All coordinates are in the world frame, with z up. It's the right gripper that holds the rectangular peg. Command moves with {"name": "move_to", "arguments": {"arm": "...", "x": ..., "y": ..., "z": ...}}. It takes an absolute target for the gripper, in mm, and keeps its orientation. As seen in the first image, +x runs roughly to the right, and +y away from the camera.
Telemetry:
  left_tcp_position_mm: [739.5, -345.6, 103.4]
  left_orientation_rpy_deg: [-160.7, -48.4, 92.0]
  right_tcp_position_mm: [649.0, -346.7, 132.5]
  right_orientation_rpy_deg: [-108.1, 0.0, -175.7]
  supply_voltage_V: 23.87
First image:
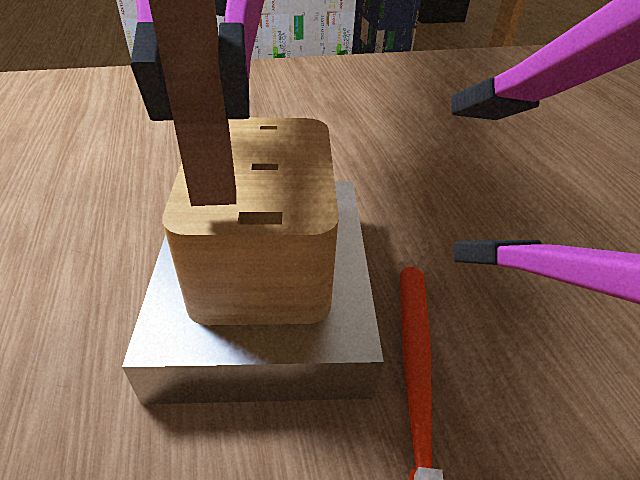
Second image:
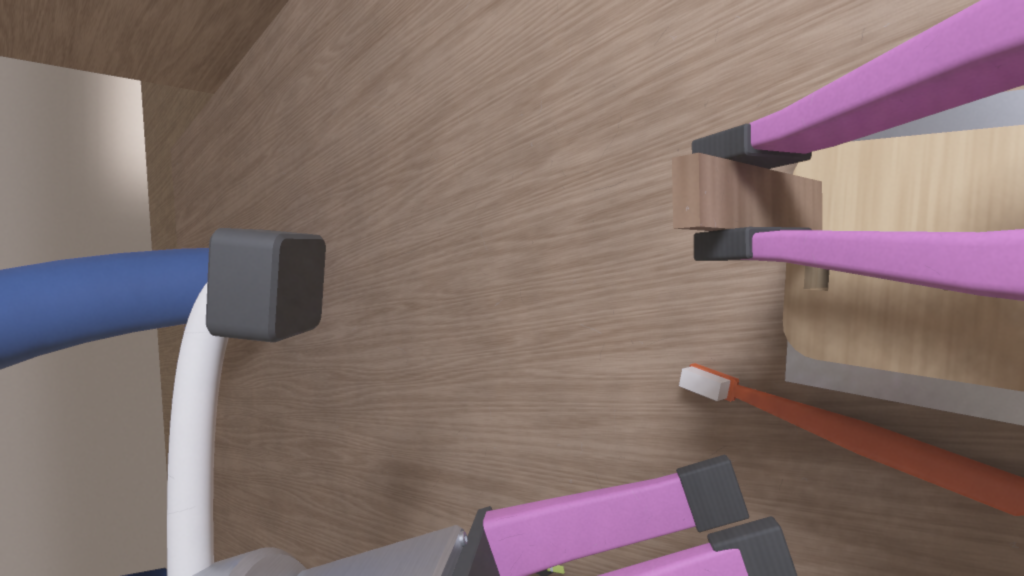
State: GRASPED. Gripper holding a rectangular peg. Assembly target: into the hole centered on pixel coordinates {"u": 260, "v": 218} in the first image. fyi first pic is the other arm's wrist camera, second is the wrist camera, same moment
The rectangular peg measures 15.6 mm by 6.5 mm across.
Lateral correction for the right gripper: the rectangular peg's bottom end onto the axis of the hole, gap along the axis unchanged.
{"name": "move_to", "arguments": {"arm": "right", "x": 664.8, "y": -346.9, "z": 132.5}}
